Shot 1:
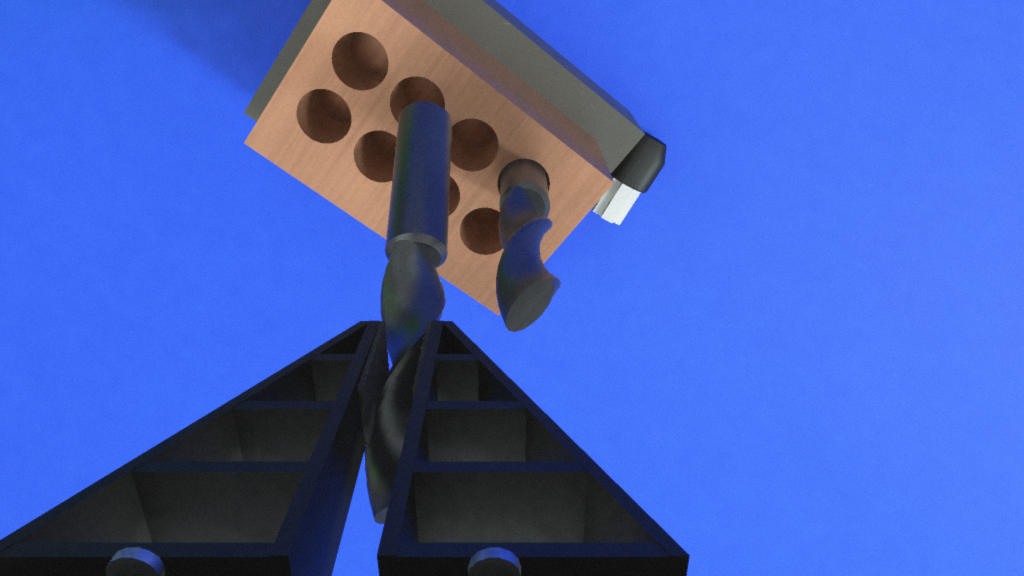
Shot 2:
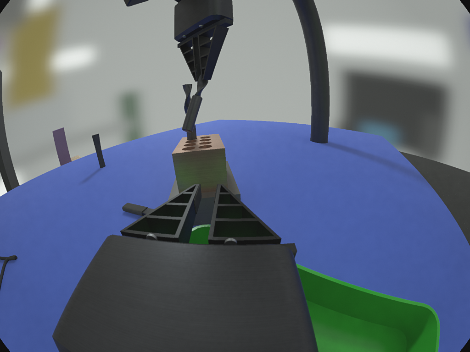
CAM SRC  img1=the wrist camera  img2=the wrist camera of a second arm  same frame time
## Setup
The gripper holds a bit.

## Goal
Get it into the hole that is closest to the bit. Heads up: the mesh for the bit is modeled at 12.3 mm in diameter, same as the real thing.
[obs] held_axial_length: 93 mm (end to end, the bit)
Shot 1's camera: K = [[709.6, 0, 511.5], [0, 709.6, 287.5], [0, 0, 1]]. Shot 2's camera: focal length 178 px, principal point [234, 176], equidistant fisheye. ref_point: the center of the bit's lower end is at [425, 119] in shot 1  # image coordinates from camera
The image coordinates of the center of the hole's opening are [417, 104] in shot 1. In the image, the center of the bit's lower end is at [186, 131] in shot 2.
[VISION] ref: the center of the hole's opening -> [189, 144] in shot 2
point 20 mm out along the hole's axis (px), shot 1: [406, 123]
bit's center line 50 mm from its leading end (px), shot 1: [413, 291]
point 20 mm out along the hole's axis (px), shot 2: [187, 126]
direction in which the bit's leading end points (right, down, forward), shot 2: [-0.25, 0.97, 0.04]
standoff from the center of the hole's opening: 14.7 mm
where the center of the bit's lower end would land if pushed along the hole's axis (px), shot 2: [188, 144]
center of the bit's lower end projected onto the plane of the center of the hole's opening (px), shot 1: [431, 106]
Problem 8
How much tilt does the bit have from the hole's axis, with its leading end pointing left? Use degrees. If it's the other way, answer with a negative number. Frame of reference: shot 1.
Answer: +2
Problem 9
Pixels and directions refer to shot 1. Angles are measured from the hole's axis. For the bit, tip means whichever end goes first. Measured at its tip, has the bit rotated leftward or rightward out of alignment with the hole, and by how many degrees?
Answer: Leftward, 2°
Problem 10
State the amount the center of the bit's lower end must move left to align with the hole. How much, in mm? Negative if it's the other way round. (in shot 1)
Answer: +3.6
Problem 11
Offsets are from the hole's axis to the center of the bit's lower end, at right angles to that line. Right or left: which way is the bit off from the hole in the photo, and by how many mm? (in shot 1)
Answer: Right, 3.6 mm
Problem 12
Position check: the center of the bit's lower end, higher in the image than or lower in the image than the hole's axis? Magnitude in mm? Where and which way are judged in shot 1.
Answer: lower, 0.3 mm
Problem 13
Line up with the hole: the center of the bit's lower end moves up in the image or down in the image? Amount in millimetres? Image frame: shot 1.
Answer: up, 0.3 mm
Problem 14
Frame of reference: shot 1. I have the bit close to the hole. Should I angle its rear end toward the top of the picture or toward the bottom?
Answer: Top
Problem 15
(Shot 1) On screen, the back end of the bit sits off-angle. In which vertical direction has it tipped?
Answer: Down
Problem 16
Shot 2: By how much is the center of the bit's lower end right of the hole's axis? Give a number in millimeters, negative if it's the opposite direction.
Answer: -1.6
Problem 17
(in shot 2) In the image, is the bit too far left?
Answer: Yes
